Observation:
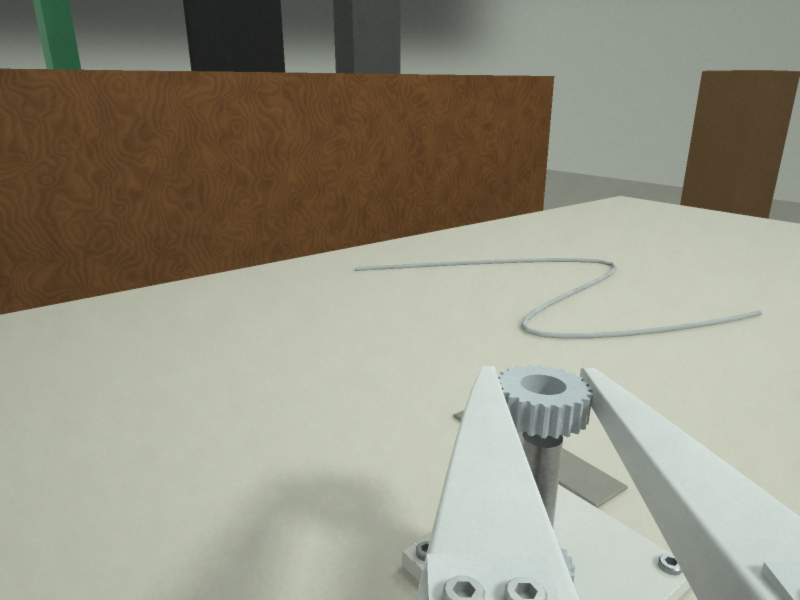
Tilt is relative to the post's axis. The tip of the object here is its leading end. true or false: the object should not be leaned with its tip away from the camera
false

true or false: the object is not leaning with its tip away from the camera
true

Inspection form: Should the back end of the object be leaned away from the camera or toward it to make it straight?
The back end should be leaned 2.0° toward the camera.

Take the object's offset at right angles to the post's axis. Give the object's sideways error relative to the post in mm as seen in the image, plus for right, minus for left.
-1 mm

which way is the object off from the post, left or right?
left

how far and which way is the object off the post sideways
1 mm left

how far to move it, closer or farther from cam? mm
closer, 2 mm

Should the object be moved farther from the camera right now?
No
